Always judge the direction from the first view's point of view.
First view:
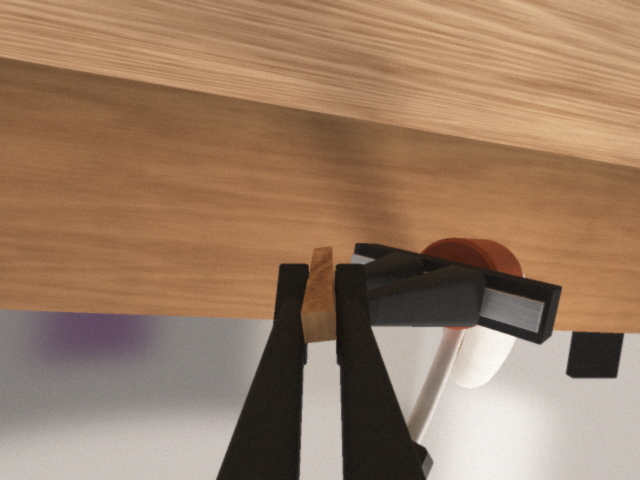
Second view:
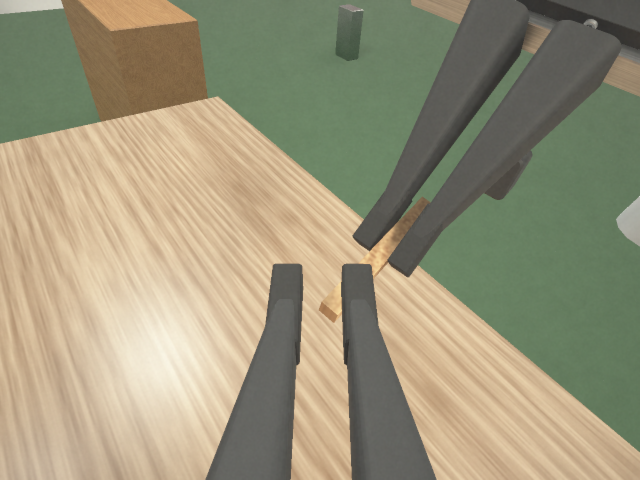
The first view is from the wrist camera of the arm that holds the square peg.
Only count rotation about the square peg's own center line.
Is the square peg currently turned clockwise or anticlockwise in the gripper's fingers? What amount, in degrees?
7° anticlockwise

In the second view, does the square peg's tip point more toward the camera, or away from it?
toward

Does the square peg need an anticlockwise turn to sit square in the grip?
no
